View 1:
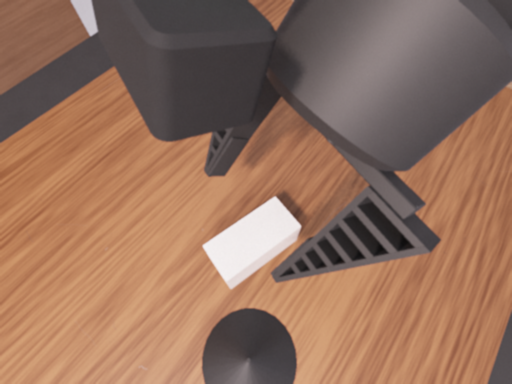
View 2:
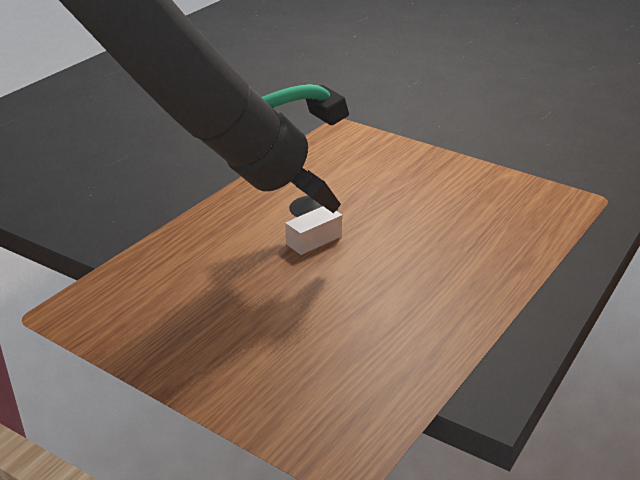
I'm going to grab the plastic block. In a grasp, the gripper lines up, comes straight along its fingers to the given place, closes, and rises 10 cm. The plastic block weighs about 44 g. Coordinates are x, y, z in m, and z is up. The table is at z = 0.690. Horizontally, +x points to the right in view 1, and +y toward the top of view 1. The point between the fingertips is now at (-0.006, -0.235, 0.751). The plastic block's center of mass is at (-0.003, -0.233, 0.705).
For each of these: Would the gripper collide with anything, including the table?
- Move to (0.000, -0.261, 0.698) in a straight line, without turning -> Yes.
